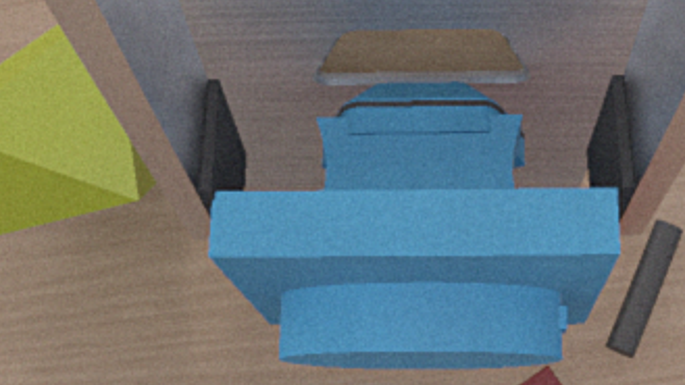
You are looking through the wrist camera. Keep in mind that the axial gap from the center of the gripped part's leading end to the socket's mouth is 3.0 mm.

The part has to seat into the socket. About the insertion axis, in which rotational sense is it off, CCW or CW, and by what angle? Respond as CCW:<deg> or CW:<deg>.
CCW:3
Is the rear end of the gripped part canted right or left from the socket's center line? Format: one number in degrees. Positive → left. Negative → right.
+1
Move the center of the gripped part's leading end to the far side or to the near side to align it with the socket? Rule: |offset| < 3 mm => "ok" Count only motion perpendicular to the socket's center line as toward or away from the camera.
Near side
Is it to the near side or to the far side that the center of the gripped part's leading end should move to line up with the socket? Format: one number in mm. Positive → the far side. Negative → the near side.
-8.2
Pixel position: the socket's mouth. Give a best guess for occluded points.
x=421, y=57
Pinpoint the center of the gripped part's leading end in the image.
x=421, y=95
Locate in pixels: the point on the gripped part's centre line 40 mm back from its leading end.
x=420, y=324
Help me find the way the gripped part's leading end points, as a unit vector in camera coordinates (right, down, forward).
[0.02, -0.94, 0.33]
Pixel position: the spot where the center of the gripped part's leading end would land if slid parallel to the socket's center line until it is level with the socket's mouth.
x=421, y=80
